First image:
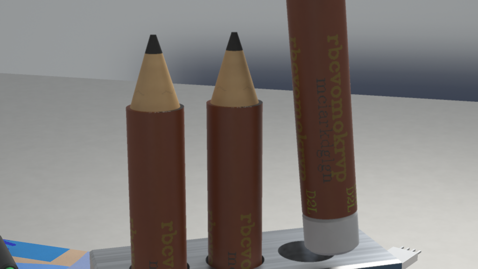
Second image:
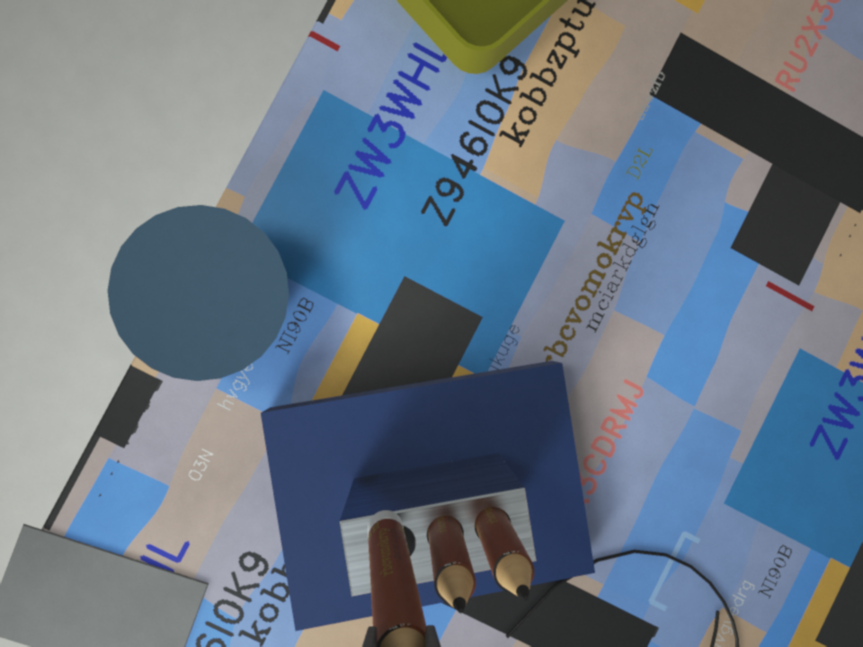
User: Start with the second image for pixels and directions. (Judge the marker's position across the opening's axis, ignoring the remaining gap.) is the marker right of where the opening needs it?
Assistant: no

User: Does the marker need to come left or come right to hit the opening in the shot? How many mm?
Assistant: Right, 5.5 mm

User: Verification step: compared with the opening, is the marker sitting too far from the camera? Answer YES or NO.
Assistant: NO

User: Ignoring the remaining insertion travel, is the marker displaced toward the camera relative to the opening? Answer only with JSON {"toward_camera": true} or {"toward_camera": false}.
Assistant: {"toward_camera": true}

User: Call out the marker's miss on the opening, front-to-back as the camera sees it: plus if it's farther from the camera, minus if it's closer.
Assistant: -8.5 mm

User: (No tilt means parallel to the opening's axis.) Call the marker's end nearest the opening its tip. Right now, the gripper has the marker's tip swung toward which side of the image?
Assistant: Left

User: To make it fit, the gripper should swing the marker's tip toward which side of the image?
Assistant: Right
